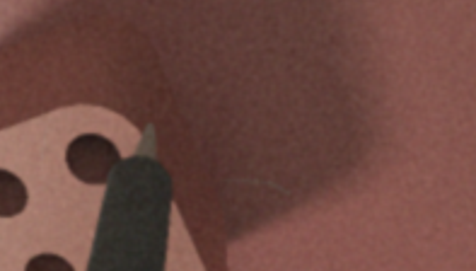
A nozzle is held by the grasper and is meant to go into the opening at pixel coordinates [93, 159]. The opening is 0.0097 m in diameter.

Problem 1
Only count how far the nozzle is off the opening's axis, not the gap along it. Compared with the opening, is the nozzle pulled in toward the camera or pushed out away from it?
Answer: Pulled in

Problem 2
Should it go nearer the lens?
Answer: No

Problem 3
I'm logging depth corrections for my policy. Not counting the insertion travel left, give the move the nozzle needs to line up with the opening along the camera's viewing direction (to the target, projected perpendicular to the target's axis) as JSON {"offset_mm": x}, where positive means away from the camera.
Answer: {"offset_mm": 9.7}

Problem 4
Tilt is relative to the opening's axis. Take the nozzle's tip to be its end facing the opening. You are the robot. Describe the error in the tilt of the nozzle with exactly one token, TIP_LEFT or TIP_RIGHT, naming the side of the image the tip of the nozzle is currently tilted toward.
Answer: TIP_RIGHT

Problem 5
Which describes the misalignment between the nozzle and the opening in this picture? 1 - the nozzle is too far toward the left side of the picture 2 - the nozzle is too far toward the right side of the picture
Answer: 2
